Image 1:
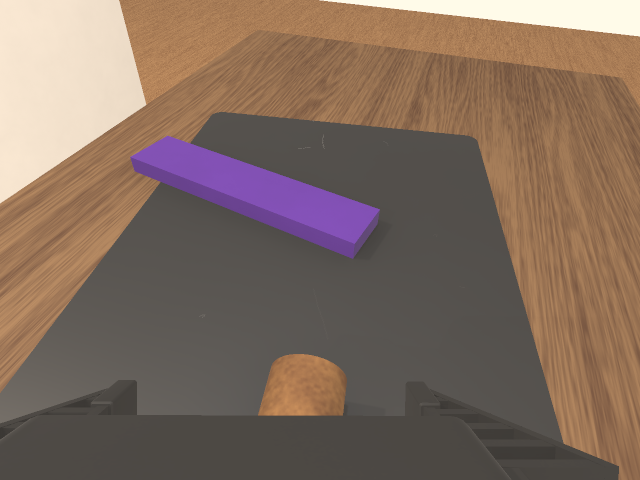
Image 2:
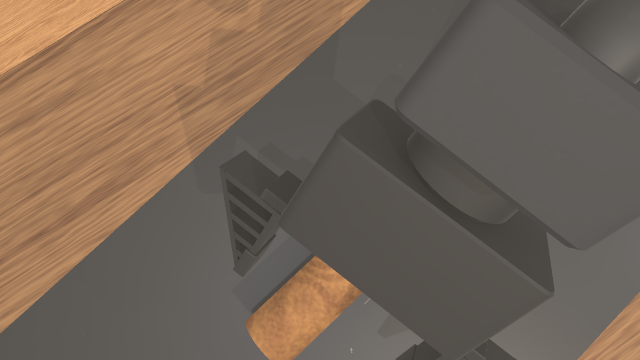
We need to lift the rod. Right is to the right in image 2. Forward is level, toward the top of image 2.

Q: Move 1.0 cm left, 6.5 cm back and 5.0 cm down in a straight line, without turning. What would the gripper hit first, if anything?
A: The rod
